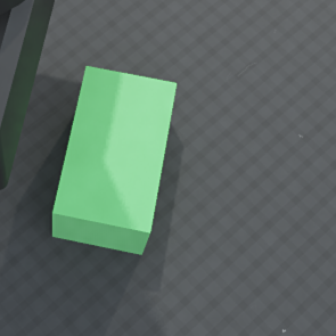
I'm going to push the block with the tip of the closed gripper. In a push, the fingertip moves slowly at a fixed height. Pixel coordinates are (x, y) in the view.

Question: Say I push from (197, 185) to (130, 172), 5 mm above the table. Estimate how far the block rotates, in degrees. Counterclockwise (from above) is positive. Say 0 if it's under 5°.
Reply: 0
